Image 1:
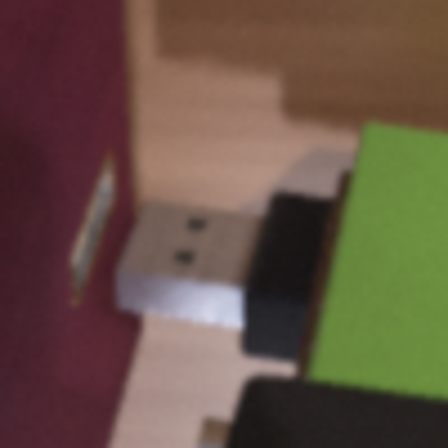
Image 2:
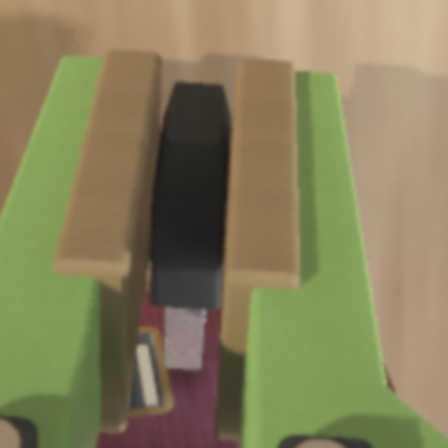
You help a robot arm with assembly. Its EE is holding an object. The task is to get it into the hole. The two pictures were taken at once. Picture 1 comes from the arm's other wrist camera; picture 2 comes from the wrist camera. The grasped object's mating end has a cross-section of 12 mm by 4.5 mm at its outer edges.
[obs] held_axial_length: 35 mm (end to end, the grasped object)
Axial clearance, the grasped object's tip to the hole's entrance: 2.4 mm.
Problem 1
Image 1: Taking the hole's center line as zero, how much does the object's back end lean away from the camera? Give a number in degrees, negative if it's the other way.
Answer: 0.0
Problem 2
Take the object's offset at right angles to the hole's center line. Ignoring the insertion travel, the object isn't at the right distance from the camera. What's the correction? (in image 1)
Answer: Bring it closer to the camera.
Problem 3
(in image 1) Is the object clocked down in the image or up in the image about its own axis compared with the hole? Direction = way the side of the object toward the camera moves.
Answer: Up
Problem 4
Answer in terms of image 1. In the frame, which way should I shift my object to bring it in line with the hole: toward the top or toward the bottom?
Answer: top
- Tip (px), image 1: (130, 251)
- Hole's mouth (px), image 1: (93, 225)
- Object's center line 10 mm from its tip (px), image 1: (234, 267)
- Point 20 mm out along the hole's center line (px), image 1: (313, 258)
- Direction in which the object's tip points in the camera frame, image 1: [-0.99, -0.14, -0.05]
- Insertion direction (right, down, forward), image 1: [-0.99, -0.14, -0.05]
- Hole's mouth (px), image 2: (139, 369)
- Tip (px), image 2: (185, 334)
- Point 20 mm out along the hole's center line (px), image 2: (142, 249)
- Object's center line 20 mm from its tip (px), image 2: (191, 212)
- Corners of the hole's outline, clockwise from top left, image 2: (115, 336), (152, 332), (165, 406), (126, 410)
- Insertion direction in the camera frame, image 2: [-0.06, 0.85, 0.53]
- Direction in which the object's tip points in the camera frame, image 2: [-0.06, 0.85, 0.53]
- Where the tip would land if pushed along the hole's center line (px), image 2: (184, 347)
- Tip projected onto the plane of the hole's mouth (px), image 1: (105, 247)
